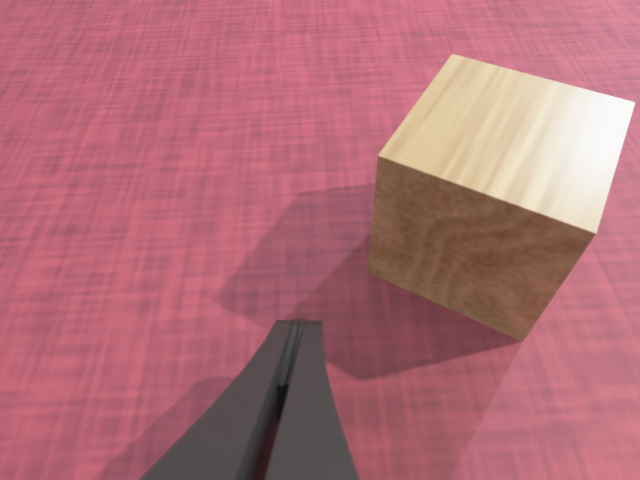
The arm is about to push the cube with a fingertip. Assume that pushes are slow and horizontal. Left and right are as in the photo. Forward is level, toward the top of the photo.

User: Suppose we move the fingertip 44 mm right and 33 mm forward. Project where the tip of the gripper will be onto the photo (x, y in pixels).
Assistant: [447, 232]

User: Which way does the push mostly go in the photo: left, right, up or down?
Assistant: right

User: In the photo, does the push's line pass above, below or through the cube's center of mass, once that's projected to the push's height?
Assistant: Through it

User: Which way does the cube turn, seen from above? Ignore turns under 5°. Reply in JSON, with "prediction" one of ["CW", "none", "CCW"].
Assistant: {"prediction": "none"}

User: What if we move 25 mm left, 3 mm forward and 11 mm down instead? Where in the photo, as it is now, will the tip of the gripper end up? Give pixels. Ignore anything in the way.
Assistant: [214, 343]

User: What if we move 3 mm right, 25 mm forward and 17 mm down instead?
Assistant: [314, 286]
